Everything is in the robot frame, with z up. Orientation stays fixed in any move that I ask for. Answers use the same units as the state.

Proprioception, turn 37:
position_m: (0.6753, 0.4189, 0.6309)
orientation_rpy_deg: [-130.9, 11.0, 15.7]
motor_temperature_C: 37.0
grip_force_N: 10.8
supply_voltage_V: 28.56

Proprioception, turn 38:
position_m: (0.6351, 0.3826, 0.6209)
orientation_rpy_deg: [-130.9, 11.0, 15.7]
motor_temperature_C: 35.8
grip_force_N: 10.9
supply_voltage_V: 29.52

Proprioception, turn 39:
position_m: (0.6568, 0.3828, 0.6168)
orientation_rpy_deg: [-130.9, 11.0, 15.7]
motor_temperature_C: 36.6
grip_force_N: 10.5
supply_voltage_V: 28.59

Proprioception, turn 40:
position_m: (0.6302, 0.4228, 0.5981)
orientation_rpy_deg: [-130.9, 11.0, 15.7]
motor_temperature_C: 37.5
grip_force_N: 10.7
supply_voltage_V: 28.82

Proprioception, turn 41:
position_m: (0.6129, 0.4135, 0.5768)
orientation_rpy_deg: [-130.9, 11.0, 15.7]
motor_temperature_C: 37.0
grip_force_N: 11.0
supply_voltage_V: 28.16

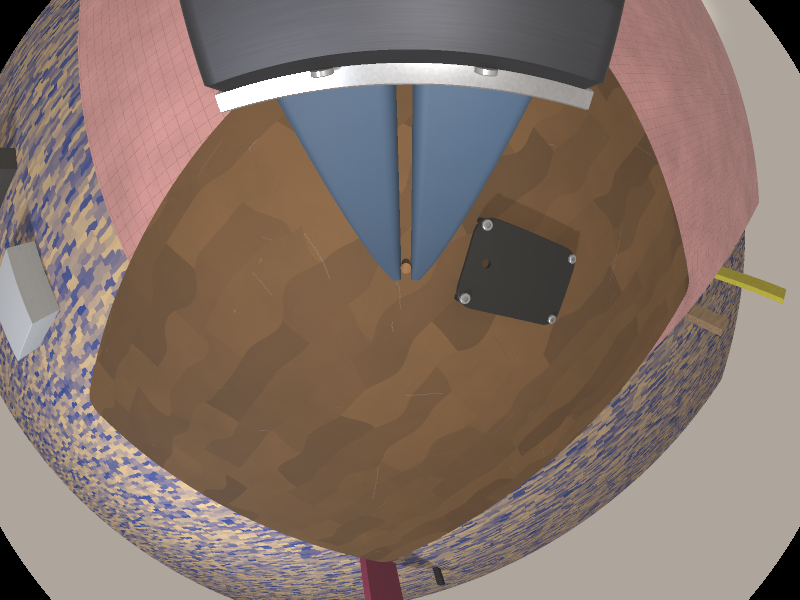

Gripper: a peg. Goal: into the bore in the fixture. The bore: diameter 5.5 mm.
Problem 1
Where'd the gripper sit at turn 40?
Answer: (0.6302, 0.4228, 0.5981)
